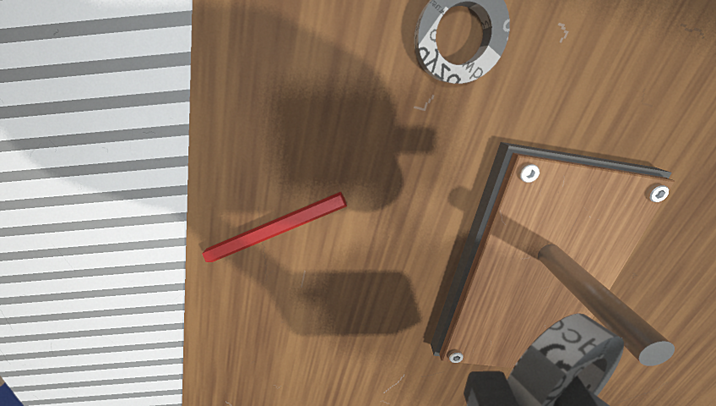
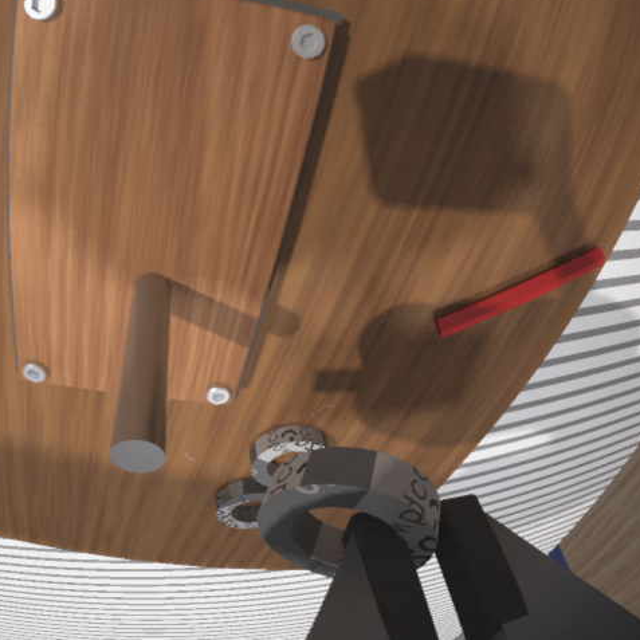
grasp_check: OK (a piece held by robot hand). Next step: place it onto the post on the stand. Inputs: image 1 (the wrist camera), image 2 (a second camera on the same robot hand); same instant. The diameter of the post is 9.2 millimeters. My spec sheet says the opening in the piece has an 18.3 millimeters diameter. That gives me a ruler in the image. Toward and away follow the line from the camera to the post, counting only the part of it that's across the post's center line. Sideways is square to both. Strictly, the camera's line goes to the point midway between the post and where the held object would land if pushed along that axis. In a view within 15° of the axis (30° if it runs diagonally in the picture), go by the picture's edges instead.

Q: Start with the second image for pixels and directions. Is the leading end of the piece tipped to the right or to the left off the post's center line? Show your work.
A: Leading end at (353,503)
10 mm back along its center line: (341,552)
If it were straight, that would be at (366,554)
The difference has a component of 25.6 px to the left
At about 6.27 px/mm, that's 25.6 / 6.27 = 4.1 mm
Its rear end leans asin(4.1 / 10) = 24° that way, so its leading end points to the right
=> Right
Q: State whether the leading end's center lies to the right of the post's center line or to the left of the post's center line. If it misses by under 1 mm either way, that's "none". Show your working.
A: Leading end at (353,503), post at (137,457)
Gap along the axis ≈ 7.3 mm
Pushed straight on, it lands at (344,469)
Its miss has a component of 207.1 px to the right
Scale that way ≈ 5.98 px/mm
Offset = 207.1 / 5.98 = 34.6 mm
=> Right
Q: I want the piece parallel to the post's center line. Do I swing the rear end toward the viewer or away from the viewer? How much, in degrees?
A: Away, 5°
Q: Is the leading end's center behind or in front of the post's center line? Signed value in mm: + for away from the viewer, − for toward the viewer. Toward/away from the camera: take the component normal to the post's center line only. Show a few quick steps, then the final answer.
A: The second image: leading end at (353,503), post at (137,457)
The first image: leading end at (546,363), post at (656,353)
Let g be the gap along the axis, d the offset away from the second image's camera, and s the offset to the right in the second image
s ≈ 34.6 mm
In the second image it looks 6.7 mm out along the axis: 0.81 g + 0.57 d - 0.16 s = 6.7
In the first image it looks -8.4 mm out along the axis: 0.88 g - 0.36 d - 0.31 s = -8.4
Solving: g = 7.2 mm, d = 11.2 mm
=> 11.2
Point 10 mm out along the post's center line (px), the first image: (694,389)
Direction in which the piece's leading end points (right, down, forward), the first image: [-0.43, -0.37, 0.82]
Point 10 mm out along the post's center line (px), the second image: (133,509)
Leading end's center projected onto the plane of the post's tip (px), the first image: (530,339)
